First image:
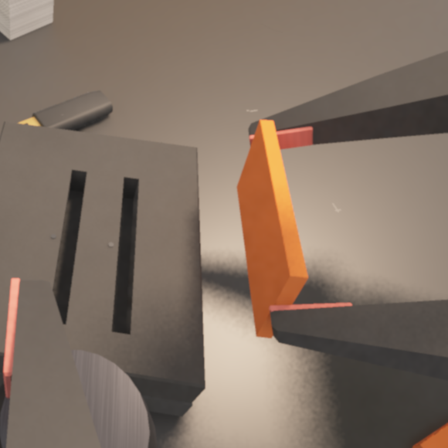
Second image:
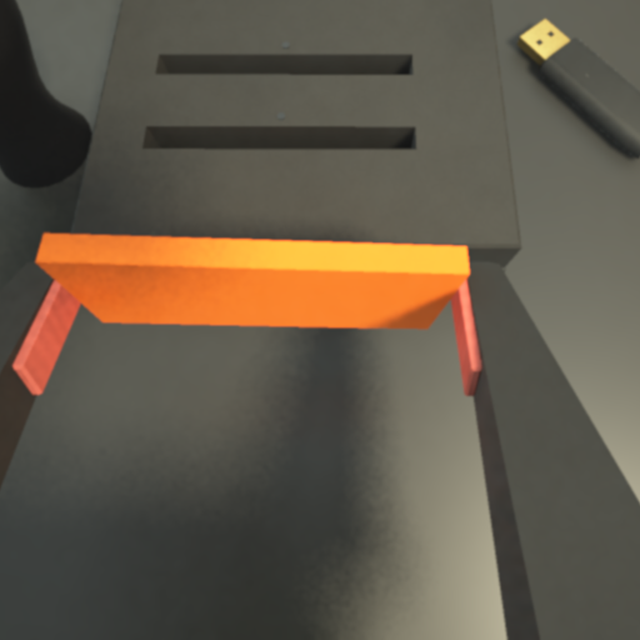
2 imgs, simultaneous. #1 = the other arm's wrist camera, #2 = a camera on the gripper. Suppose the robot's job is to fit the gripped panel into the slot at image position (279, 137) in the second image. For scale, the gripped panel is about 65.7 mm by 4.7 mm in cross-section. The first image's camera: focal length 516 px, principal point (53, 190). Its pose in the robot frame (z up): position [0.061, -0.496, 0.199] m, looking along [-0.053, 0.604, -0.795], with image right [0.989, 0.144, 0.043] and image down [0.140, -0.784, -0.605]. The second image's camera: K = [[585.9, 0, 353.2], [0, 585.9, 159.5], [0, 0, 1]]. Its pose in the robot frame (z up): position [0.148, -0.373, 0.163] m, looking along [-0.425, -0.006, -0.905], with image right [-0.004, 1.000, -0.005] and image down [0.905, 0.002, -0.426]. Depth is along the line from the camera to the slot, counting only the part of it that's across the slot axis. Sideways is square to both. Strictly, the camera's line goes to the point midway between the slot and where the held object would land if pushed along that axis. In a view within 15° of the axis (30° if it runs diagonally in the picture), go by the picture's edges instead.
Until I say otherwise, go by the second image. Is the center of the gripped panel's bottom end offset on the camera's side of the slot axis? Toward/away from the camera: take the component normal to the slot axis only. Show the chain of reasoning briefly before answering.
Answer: The second image: leading end at (269, 314), slot at (279, 137)
The first image: leading end at (251, 254), slot at (126, 247)
Let g be the gap along the axis, d the offset away from the second image's camera, and s the offset to the right in the second image
s ≈ -16.0 mm
In the second image it looks -34.8 mm out along the axis: 0.47 g + 0.87 d + 0.1 s = -34.8
In the first image it looks 11.2 mm out along the axis: 0.54 g - 0.46 d + 0.7 s = 11.2
Solving: g = 6.1 mm, d = -41.5 mm
So: Yes

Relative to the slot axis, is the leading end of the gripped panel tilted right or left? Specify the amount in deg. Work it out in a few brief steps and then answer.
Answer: Leading end at (269, 314)
30 mm back along its center line: (261, 264)
If it were straight, that would be at (244, 279)
The difference has a component of 20.7 px right
At about 6.36 px/mm, that's 20.7 / 6.36 = 3.3 mm
Its tail end leans asin(3.3 / 30) = 6° that way, so its leading end points left
So: Left, 6°

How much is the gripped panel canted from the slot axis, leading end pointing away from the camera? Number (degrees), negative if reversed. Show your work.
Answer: If it were straight, the gripped panel would be seen about 13° from end-on
It's seen about 15° from end-on
Its tail end leans 15 - 13 = 2° away from the camera, so its leading end points towards the camera
So: -2
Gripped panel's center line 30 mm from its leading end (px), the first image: (276, 198)
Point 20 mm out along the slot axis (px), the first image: (135, 217)
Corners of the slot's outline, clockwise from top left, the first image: (123, 176), (139, 179), (130, 334), (111, 331)
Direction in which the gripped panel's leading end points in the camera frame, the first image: [0.03, 0.68, 0.73]
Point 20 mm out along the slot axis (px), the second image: (269, 95)
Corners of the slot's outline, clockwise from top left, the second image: (146, 126), (415, 126), (416, 149), (142, 148)
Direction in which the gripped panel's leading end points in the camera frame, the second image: [-0.08, 0.50, 0.86]
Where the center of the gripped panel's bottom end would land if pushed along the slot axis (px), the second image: (273, 319)
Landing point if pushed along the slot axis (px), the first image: (246, 262)
